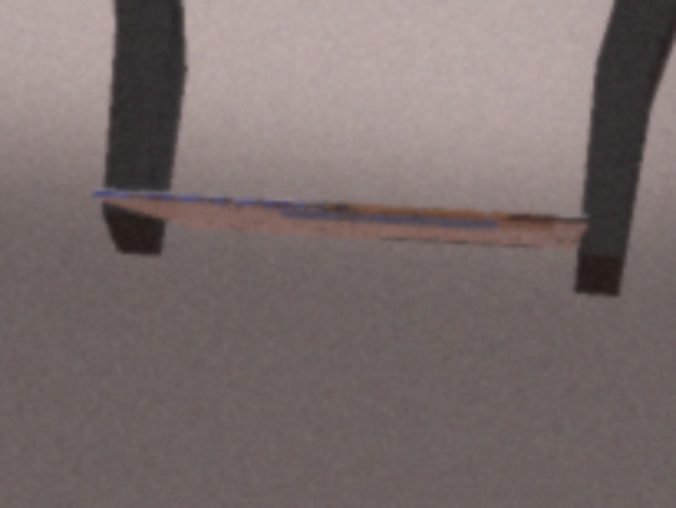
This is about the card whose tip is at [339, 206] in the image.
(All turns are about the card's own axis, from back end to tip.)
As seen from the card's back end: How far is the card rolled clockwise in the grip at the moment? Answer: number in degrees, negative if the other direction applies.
2

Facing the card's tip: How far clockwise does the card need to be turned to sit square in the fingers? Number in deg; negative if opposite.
2
